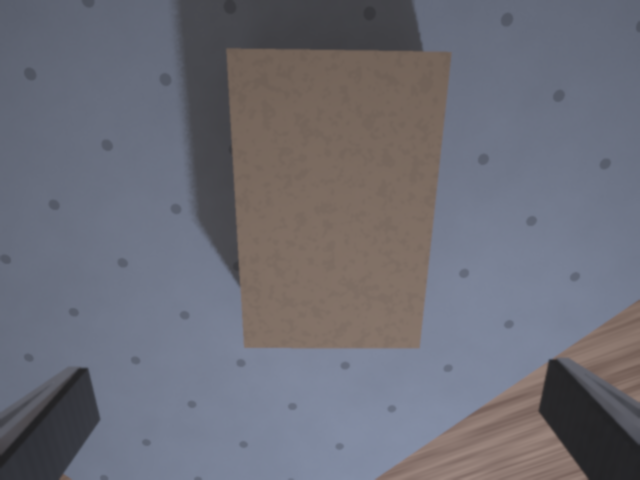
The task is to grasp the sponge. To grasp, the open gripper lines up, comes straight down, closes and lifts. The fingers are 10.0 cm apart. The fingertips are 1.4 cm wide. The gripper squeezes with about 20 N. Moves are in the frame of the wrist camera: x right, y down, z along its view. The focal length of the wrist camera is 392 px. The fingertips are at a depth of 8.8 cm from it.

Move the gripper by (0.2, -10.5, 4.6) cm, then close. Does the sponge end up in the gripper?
No
